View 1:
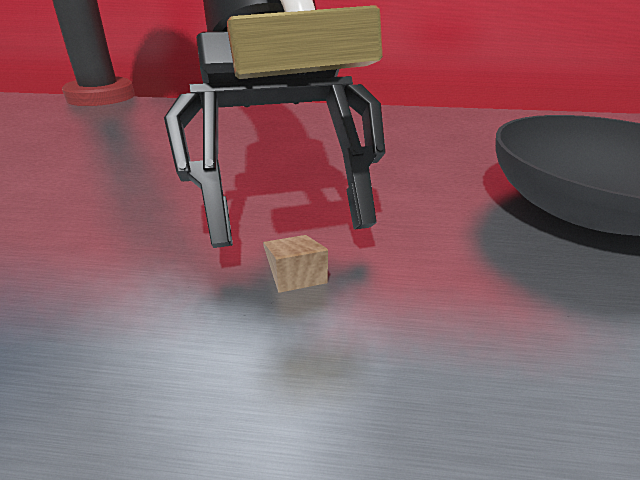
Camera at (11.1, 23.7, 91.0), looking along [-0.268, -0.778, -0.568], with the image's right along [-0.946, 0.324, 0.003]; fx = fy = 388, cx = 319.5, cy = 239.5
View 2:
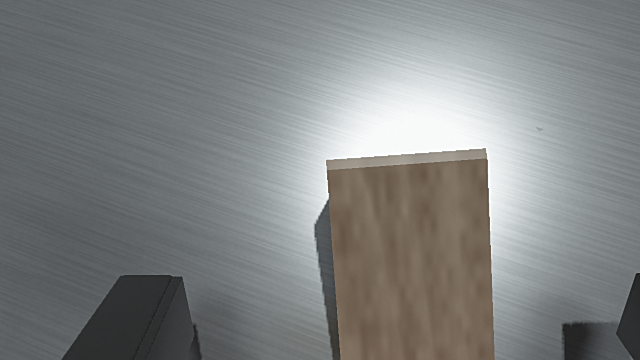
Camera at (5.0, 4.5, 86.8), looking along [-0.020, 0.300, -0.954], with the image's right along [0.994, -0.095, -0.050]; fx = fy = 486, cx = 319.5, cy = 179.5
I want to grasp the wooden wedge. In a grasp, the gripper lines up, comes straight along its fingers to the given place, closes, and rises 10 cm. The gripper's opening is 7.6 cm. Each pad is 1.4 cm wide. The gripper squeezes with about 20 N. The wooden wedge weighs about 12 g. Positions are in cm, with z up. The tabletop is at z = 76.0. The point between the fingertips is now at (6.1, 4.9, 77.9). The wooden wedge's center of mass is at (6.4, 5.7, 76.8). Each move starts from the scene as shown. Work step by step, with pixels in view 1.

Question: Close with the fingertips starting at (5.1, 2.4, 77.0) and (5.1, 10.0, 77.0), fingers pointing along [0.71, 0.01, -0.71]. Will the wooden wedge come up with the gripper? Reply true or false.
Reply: Open fingertips: (299, 224) and (342, 297)
Their height above the table: 1.0 cm
Way in: clear.
The fingers overlap it by 0.8 cm from their tips.
They meet a corner or a slope.
That's too steep for friction to hold.
Answer: false

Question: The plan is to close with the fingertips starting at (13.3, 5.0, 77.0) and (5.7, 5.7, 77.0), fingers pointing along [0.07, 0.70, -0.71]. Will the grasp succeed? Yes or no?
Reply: Open fingertips: (174, 272) and (306, 253)
Their height above the table: 1.0 cm
Way in: a finger hits the wooden wedge at (313, 239).
Answer: No

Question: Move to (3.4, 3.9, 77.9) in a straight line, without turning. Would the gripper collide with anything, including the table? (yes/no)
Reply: Path of the gripper's tip: (296, 235) to (332, 219)
Height above the table: 1.9 cm to 1.9 cm
Nothing is in the way.
Answer: no

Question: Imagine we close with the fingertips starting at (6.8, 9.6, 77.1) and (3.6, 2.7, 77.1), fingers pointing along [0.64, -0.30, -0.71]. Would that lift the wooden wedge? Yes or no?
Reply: Open fingertips: (307, 299) and (322, 221)
Their height above the table: 1.1 cm
Way in: clear.
The fingers overlap it by 1.5 cm from their tips.
They meet a corner or a slope.
That's too steep for friction to hold.
Answer: No

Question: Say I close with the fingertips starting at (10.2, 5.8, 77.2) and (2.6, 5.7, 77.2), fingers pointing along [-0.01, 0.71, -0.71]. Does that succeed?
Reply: Open fingertips: (231, 267) and (354, 241)
Their height above the table: 1.2 cm
Way in: clear.
The fingers overlap it by 0.8 cm from their tips.
Width at the pads: 2.9 cm
Once gripped, the pads press on it head-on.
Weight: about 12 g
Center of mass: (295, 258)
The pads can hold that.
Answer: Yes

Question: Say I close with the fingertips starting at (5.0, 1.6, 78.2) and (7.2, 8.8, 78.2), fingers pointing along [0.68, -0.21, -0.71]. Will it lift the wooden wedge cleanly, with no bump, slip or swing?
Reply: Open fingertips: (297, 202) and (296, 274)
Their height above the table: 2.2 cm
Way in: clear.
The fingers overlap it by 0.9 cm from their tips.
They meet a corner or a slope.
That's too steep for friction to hold.
Answer: No.

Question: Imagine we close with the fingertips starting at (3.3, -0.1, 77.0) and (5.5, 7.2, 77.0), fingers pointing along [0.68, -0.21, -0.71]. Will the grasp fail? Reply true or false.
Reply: Open fingertips: (314, 203) and (317, 268)
Their height above the table: 1.0 cm
Way in: a finger hits the wooden wedge at (327, 250).
Answer: true
